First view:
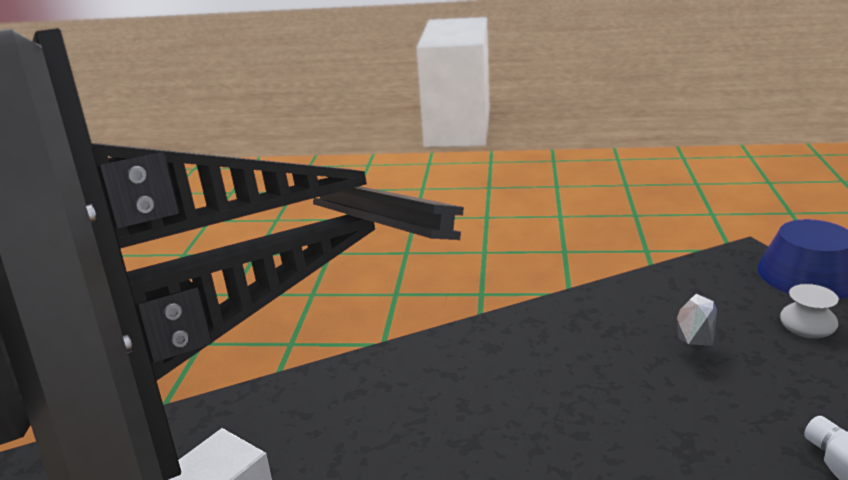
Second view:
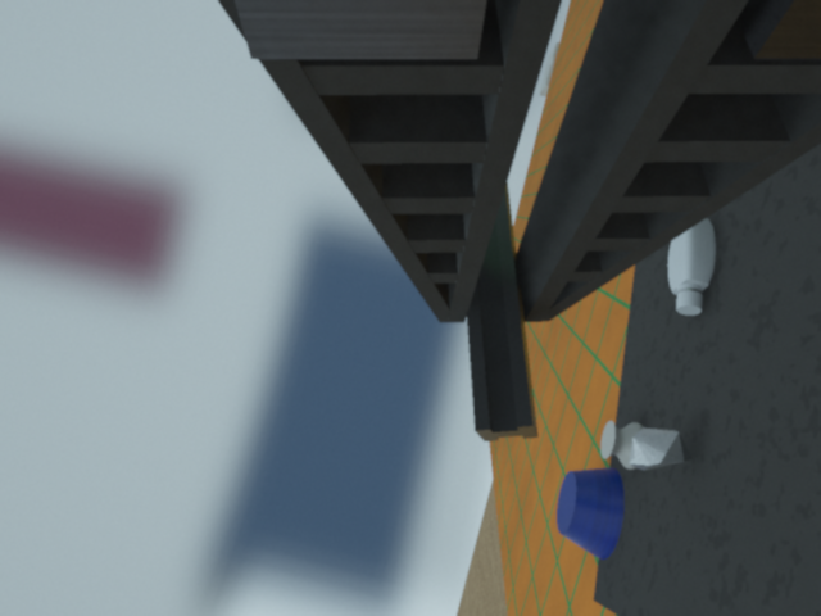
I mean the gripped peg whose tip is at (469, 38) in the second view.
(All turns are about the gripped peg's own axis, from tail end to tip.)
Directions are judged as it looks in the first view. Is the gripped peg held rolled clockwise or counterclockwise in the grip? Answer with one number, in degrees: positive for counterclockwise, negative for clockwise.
-18
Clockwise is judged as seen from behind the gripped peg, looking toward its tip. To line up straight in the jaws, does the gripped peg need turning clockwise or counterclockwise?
Clockwise
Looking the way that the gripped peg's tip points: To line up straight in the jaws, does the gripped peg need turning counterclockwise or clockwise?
Clockwise
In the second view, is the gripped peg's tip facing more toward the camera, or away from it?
Away
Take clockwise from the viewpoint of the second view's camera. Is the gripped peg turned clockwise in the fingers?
No
